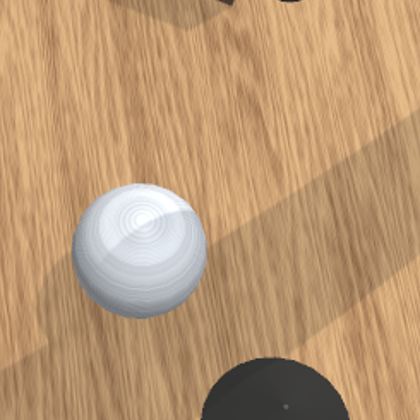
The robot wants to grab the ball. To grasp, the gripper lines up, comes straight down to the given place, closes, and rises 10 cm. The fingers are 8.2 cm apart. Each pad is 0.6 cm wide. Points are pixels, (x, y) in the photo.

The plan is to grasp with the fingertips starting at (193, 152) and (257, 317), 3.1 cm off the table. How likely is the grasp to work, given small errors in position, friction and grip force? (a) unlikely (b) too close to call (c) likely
a
